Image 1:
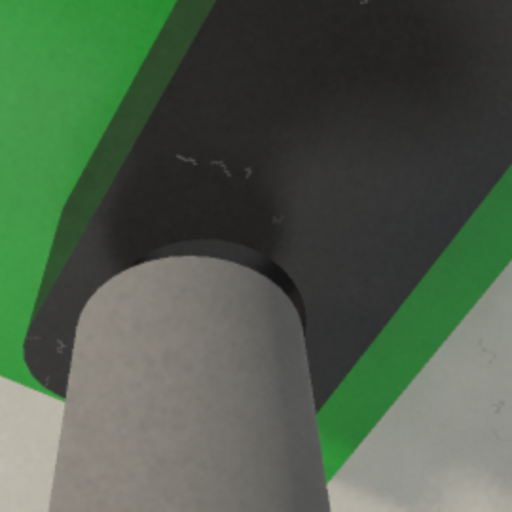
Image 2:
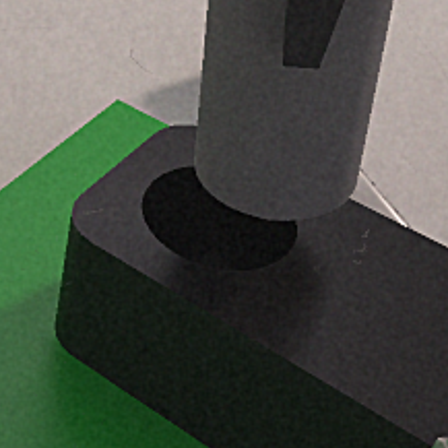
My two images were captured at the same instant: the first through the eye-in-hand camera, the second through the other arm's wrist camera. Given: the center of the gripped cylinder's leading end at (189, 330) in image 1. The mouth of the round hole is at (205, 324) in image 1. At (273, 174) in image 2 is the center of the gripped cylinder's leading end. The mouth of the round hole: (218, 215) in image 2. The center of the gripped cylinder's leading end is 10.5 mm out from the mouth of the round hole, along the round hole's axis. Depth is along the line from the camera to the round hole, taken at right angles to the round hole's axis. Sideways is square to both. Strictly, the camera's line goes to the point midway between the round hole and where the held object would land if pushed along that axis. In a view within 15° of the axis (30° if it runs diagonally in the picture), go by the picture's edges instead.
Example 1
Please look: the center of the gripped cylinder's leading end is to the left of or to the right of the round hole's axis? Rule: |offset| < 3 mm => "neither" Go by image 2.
Right
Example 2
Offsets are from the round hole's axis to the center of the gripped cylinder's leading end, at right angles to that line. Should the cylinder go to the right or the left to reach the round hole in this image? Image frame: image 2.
The left
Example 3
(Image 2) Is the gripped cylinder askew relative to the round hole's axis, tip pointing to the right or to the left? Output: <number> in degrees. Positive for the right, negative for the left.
+6
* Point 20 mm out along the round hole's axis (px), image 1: (205, 436)
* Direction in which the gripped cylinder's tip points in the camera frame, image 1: [0.00, -0.48, 0.88]
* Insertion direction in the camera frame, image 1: [0.02, -0.38, 0.92]
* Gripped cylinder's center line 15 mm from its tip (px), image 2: (282, 111)
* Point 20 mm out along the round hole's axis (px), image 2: (239, 134)
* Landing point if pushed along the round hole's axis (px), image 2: (261, 216)
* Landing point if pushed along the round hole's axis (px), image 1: (190, 278)
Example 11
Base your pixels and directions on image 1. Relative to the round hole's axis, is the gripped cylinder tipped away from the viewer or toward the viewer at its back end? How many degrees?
6° away
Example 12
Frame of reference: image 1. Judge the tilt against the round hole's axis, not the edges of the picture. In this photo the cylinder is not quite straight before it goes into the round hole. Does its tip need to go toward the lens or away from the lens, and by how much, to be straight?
Away from the lens, 6°
